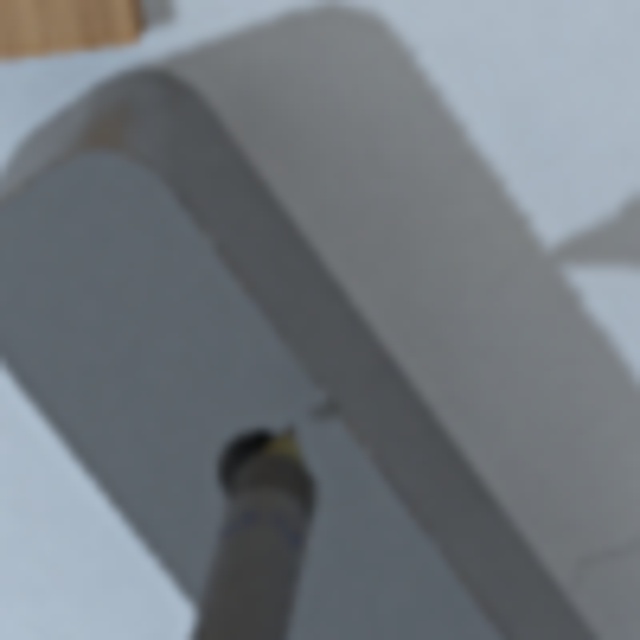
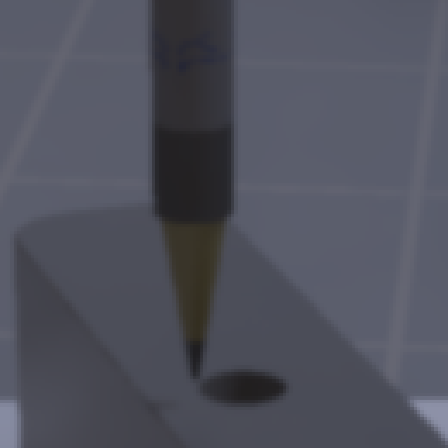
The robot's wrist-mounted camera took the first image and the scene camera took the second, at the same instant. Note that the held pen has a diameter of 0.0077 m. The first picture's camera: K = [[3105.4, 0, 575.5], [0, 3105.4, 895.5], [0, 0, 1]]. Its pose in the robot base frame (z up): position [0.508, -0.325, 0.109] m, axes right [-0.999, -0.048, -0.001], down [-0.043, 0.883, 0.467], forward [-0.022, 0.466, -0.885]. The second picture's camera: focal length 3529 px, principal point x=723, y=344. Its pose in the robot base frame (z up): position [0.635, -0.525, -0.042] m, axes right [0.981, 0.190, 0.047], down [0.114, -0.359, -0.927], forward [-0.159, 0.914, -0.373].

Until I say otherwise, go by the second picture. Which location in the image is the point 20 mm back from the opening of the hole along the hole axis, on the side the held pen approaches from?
x=242, y=195
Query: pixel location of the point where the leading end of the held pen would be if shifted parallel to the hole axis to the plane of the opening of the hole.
x=195, y=405
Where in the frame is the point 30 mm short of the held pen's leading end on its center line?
x=192, y=81
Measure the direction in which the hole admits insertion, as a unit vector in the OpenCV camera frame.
[-0.05, 0.93, 0.37]
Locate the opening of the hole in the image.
x=242, y=387
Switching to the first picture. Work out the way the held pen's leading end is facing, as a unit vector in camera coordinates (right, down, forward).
[0.00, -0.47, 0.88]
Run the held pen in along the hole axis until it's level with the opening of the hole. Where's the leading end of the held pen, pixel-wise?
x=292, y=419
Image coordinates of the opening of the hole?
x=261, y=472
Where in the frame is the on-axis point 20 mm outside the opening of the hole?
x=242, y=547
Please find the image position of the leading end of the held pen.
x=290, y=429
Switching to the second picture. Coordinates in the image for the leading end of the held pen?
x=195, y=378
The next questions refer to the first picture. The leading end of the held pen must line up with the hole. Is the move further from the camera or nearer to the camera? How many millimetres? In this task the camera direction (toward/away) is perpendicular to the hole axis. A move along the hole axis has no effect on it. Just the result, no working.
further, 6.1 mm
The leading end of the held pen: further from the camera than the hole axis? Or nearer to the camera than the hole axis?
nearer
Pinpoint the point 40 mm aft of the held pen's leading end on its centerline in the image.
x=251, y=587
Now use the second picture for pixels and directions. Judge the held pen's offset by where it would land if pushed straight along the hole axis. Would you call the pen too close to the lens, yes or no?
Yes
